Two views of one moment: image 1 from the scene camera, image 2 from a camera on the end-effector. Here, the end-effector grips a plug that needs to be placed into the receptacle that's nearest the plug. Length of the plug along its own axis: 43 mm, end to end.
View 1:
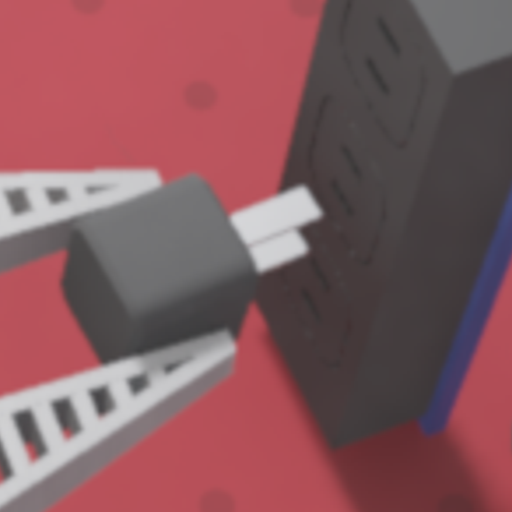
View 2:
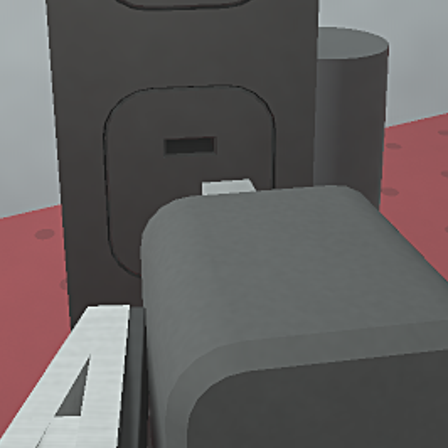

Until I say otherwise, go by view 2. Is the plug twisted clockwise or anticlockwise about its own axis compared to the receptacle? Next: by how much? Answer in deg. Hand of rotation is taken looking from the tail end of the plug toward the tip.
0 degrees
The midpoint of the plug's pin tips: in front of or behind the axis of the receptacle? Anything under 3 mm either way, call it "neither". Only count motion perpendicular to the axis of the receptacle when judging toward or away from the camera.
neither
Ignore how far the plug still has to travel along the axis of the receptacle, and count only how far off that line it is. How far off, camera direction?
2.2 mm too far from the camera.
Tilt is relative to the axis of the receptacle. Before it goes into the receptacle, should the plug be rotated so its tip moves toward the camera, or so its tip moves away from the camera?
It should be rotated so its tip moves toward the camera.
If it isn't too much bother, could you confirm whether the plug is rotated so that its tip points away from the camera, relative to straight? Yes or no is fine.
Yes
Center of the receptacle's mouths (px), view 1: (346, 181)
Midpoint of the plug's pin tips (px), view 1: (306, 220)
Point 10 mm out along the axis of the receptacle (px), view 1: (297, 199)
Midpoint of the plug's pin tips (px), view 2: (225, 229)
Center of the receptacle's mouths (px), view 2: (190, 186)
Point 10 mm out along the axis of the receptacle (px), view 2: (197, 221)
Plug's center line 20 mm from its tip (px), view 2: (263, 319)
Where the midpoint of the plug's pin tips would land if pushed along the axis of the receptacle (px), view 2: (216, 194)
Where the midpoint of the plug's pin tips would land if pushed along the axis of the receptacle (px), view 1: (355, 202)
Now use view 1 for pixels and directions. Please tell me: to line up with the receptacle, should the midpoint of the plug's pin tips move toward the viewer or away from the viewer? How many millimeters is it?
Away, 0.2 mm
